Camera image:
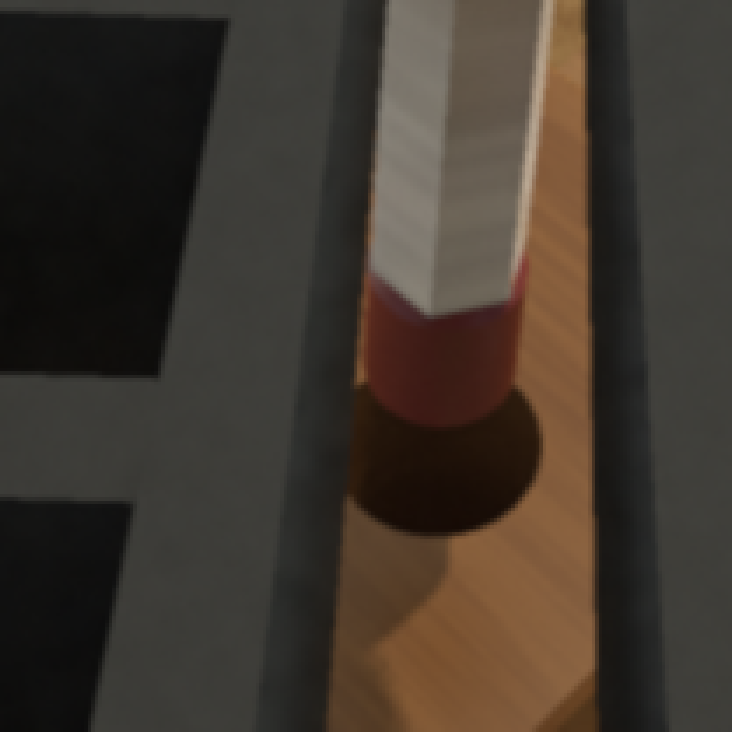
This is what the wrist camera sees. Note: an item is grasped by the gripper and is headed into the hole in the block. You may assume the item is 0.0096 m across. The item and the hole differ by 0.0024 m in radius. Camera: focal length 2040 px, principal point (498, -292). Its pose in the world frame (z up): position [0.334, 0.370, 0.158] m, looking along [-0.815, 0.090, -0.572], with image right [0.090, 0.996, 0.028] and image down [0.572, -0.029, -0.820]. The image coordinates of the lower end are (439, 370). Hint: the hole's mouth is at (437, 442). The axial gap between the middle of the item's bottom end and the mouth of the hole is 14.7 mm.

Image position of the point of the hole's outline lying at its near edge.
(435, 537)
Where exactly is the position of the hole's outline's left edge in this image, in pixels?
(331, 441)
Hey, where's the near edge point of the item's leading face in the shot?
(438, 422)
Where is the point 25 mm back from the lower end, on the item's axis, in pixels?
(463, 85)
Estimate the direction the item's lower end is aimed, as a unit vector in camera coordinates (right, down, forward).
[-0.07, 0.81, 0.58]
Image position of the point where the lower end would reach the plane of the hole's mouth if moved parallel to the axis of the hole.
(436, 511)
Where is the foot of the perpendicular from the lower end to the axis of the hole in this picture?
(439, 301)
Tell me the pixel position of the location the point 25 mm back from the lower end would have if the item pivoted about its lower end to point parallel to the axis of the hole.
(444, 82)
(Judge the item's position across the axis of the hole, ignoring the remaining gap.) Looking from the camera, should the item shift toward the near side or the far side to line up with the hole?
Far side
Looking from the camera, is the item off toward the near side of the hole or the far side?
Near side
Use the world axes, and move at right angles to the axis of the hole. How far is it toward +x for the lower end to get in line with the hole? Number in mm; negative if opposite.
-5
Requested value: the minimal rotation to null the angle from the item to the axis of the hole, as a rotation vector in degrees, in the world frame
[2, -1, 0]
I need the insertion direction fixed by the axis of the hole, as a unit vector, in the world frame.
[0.00, 0.00, -1.00]
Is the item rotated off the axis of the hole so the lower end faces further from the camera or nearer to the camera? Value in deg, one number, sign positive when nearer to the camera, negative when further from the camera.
0
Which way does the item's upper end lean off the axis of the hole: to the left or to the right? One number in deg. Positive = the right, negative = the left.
2
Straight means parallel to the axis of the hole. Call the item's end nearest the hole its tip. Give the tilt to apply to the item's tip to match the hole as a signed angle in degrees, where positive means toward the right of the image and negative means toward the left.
+2°
